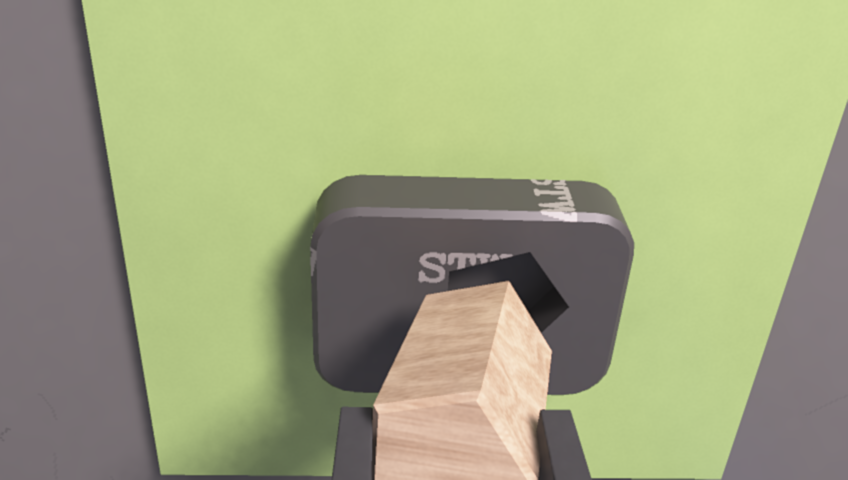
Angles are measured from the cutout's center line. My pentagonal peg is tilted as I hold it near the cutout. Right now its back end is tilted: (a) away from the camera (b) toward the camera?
b
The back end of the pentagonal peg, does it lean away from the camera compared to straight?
No
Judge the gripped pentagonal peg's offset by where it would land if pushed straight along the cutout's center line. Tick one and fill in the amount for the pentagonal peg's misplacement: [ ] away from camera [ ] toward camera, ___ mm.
Toward camera, 1.3 mm
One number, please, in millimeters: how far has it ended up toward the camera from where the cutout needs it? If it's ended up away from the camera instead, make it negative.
+1.3 mm
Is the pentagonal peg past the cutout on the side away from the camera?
No
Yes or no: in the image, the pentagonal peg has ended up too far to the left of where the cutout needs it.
Yes
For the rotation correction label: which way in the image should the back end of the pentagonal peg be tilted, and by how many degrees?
Right, 10°
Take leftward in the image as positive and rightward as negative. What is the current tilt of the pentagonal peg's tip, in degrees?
-10°
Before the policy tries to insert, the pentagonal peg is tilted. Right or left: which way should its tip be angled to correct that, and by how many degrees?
Left, 10 degrees
